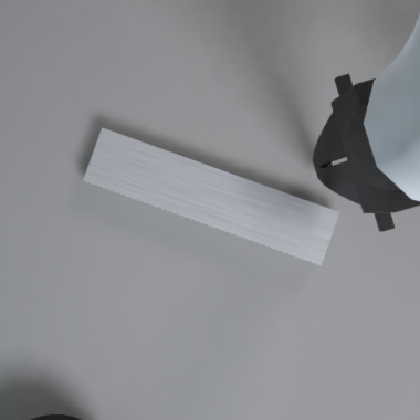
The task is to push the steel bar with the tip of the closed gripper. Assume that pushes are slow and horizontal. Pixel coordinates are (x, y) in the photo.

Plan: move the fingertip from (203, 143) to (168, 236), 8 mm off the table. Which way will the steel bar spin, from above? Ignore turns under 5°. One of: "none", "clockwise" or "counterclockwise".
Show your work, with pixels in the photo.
In the photo, it goes mostly down.
The center of mass is at (210, 196).
The push's line passes left of the center of mass.
Pushing down, left of the center of mass, turns it counterclockwise.
Answer: counterclockwise
